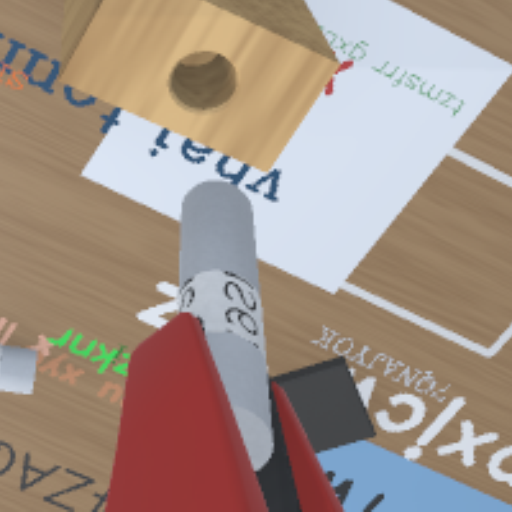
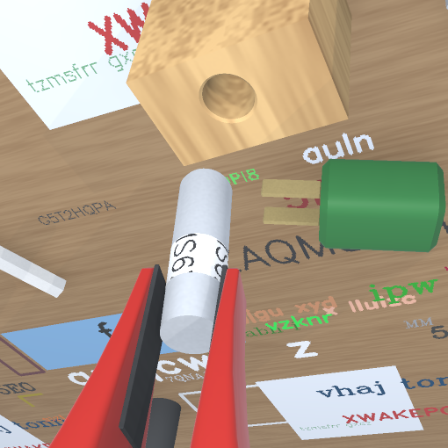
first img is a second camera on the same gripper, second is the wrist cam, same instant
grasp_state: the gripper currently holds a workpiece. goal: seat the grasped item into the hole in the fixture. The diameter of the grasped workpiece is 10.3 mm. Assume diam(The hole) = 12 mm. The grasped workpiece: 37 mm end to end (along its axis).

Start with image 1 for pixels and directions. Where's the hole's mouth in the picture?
[204, 82]

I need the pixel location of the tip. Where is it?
[216, 206]

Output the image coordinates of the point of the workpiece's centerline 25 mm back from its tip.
[220, 346]

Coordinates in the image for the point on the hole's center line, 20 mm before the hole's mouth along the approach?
[220, 148]

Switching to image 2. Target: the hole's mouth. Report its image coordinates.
[228, 99]

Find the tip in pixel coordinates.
[206, 187]

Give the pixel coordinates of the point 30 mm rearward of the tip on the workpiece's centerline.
[194, 302]

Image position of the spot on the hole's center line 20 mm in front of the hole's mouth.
[216, 161]

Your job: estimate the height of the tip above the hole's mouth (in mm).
30.8 mm

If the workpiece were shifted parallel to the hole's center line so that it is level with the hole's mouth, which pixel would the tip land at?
[225, 87]

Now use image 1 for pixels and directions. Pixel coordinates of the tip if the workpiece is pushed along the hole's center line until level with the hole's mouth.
[192, 94]

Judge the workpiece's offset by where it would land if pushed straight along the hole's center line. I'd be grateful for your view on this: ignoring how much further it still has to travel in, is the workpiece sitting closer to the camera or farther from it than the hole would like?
farther

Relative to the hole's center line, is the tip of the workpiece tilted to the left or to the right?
right
